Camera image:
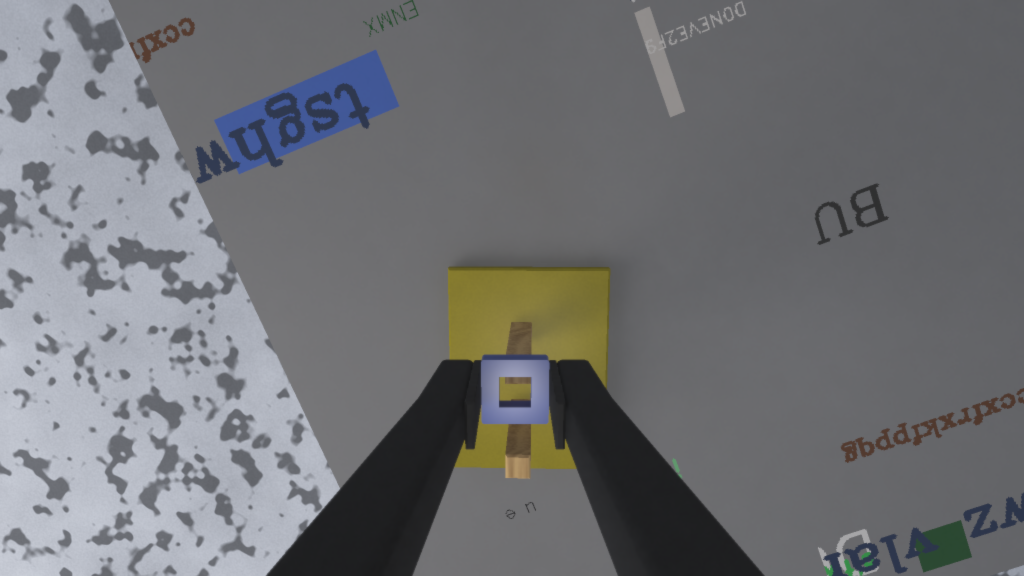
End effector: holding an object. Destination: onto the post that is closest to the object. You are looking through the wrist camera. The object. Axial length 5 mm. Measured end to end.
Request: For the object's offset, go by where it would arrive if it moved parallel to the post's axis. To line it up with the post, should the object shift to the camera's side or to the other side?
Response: the camera's side

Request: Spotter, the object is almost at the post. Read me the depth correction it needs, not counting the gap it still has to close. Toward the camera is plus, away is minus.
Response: +3 mm

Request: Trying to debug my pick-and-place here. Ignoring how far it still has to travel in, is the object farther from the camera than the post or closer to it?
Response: Farther
